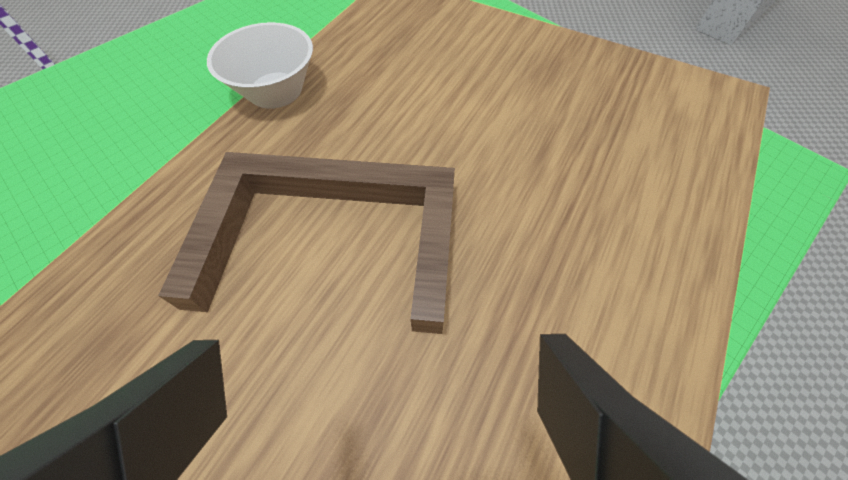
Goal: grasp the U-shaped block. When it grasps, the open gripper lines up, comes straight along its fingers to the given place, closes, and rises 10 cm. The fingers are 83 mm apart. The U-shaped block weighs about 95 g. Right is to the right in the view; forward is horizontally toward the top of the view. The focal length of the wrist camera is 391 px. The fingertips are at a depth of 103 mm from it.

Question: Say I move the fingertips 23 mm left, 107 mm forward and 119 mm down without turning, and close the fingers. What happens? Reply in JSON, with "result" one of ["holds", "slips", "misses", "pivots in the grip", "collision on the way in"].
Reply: {"result": "collision on the way in"}

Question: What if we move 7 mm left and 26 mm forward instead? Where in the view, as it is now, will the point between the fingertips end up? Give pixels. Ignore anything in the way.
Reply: (362, 285)

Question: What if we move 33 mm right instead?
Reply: (507, 376)

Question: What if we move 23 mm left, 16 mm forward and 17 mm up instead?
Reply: (283, 295)

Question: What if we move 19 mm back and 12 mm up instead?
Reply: (370, 456)

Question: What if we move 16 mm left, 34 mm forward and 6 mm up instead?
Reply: (331, 254)

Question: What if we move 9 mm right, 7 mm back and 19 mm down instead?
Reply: (417, 413)

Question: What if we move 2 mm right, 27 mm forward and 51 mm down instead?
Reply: (402, 332)
